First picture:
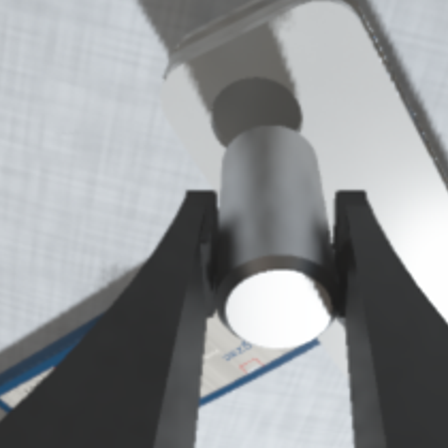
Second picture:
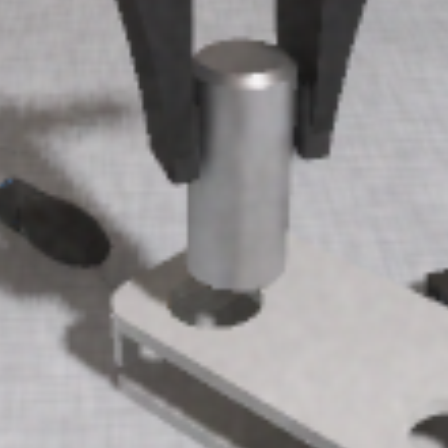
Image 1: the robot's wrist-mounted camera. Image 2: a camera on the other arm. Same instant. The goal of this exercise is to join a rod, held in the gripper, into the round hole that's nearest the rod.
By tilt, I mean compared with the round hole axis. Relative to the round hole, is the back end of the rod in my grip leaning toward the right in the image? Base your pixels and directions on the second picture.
Yes

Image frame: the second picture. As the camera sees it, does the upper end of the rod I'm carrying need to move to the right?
No

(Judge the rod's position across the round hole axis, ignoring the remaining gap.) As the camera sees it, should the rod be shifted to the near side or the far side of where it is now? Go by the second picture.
the far side

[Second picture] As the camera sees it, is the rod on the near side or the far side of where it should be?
the near side

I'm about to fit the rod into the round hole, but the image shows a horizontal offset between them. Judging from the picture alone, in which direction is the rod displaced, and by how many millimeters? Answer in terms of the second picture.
Right, 5.0 mm.
